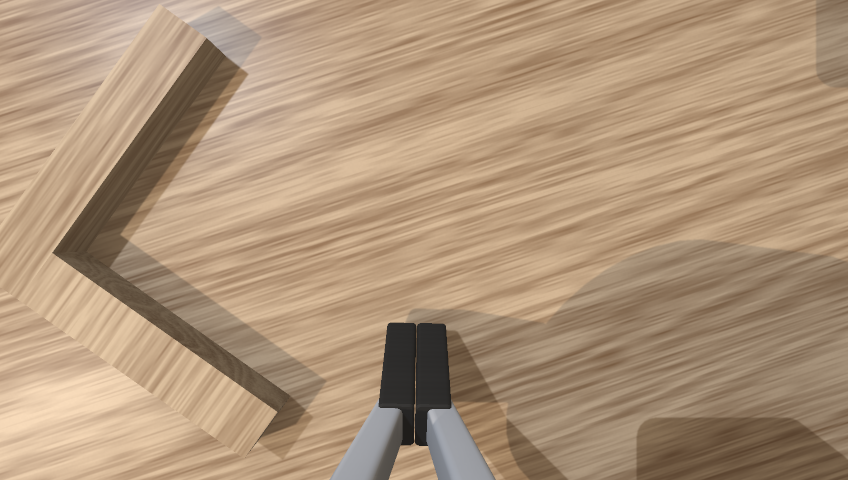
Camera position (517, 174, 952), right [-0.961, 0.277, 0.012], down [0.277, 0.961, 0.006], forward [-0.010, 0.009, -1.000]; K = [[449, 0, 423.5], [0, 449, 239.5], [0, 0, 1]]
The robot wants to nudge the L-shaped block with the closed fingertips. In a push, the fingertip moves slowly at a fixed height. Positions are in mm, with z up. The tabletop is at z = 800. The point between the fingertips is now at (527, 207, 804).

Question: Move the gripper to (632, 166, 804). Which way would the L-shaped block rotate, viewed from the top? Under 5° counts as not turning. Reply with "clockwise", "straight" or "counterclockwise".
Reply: clockwise

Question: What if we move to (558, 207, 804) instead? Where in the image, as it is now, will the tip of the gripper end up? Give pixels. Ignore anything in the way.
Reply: (327, 367)

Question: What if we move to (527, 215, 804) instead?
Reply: (423, 365)

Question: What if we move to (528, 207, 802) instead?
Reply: (415, 340)

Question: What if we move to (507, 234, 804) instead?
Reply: (496, 403)
